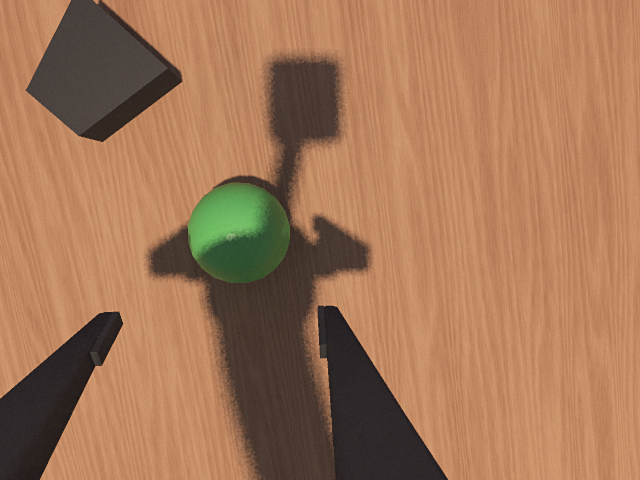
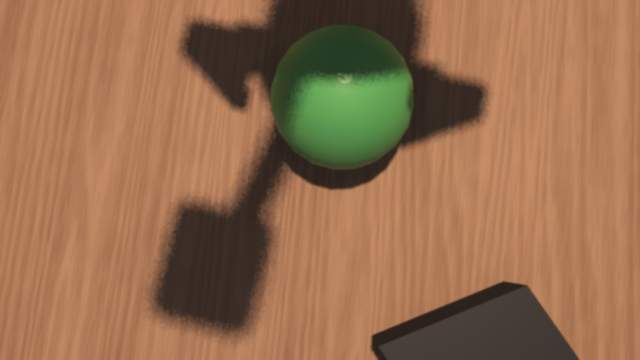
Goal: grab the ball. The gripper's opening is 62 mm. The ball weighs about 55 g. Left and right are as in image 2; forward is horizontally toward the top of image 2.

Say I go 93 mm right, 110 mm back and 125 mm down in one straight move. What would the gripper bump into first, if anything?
The trapezoidal plastic block
